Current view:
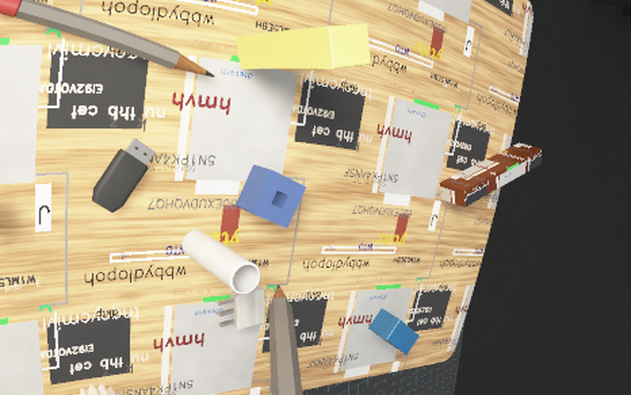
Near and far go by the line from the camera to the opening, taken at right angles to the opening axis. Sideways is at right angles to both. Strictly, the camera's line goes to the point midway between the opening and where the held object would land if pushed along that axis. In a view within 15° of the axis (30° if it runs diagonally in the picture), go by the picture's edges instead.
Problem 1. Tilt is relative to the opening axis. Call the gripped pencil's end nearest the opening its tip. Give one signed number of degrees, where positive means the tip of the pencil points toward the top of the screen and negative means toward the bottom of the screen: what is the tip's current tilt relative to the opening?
19
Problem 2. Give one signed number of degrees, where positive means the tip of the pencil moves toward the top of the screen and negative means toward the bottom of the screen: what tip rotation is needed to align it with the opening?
-19
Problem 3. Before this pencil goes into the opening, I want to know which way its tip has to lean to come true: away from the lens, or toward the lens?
Toward the lens
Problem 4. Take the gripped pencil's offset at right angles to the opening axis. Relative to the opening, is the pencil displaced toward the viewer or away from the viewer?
Away from the viewer
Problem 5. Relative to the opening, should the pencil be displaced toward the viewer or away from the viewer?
Toward the viewer
